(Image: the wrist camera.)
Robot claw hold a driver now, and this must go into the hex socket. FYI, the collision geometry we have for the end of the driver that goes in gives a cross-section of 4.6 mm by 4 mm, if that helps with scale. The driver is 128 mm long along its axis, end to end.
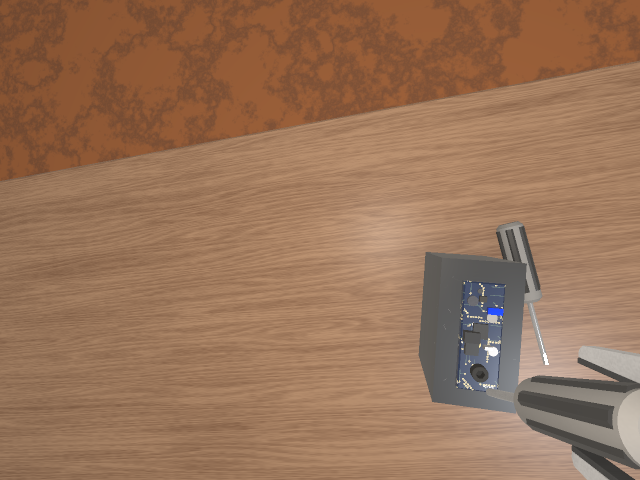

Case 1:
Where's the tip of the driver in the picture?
[489, 392]
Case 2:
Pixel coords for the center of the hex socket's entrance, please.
[480, 374]
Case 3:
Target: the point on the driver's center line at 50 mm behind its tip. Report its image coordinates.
[528, 401]
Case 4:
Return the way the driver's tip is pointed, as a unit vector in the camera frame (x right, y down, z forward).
[0.08, 0.32, 0.94]
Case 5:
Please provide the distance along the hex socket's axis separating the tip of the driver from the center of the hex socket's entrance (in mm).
15.2 mm
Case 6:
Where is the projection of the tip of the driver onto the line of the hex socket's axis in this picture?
[487, 384]
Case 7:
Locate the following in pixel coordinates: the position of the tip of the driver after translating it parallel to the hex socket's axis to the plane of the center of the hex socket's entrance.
[482, 382]
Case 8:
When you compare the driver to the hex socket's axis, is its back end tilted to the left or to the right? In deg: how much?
Right, 5.0 degrees
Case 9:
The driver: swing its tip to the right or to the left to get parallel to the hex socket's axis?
Right
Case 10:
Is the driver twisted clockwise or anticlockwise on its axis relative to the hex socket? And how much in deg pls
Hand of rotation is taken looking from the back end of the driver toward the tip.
Unclear from this view: somewhere between 40.0 degrees clockwise and 7.0 degrees clockwise. A closer look or another angle would help.
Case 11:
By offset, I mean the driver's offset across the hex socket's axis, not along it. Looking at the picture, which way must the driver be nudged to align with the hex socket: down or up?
Up
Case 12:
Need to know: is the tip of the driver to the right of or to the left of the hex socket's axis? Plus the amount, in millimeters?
Right, 1.2 mm
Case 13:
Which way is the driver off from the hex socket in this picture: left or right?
right
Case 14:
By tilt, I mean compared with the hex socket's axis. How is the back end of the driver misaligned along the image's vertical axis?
Tilted up
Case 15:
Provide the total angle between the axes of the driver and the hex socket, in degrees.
19.7 degrees
